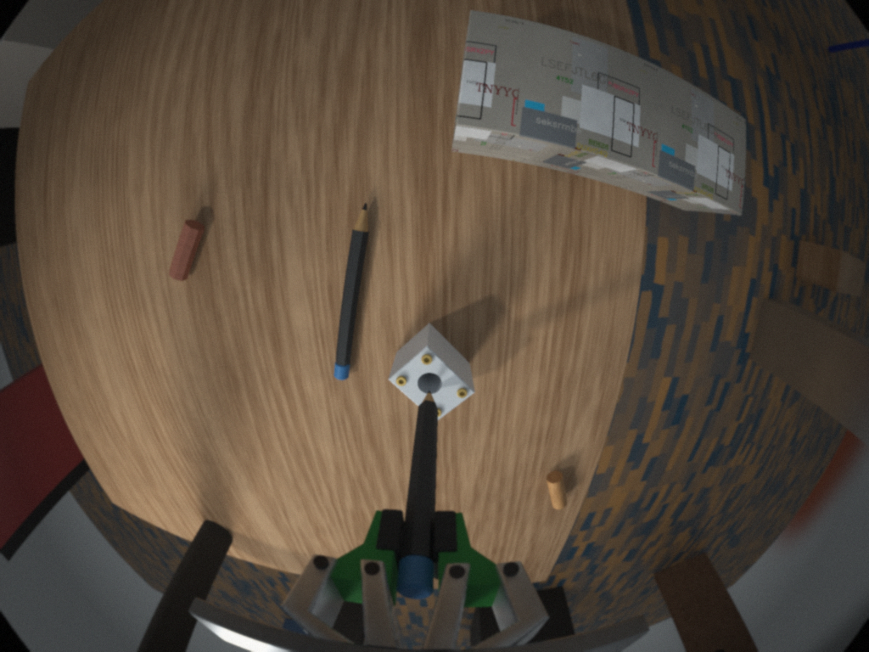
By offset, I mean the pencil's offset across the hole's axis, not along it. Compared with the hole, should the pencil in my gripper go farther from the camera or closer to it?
It should go closer to the camera.
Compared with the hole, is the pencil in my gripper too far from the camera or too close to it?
It's too far from the camera.
